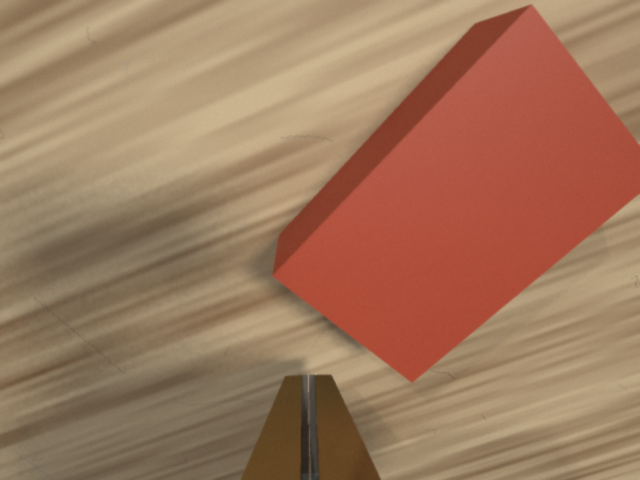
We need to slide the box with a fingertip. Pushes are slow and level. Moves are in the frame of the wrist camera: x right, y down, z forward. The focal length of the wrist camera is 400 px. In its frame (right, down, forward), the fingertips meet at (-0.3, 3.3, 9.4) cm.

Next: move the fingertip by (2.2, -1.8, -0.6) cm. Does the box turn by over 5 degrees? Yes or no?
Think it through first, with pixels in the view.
The push goes from (308, 380) to (409, 309).
In the view, it goes mostly right.
The center of mass is at (442, 209). Projected to the push's height, it's at (446, 213).
The push's line passes below the center of mass.
Pushing right, below the center of mass, turns it counterclockwise.
Answer: Yes

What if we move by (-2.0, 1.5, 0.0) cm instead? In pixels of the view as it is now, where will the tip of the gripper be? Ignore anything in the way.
(221, 446)

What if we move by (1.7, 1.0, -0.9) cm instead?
(386, 443)
